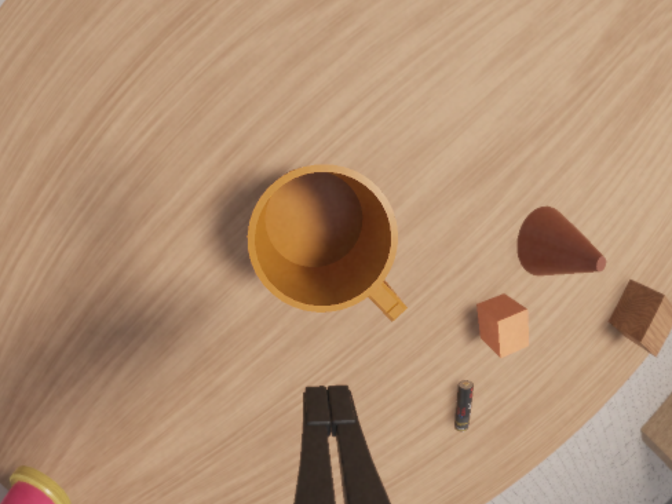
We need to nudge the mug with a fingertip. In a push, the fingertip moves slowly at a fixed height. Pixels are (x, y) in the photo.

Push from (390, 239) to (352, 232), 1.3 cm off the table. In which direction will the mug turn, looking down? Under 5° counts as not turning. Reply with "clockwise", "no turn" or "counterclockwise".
no turn
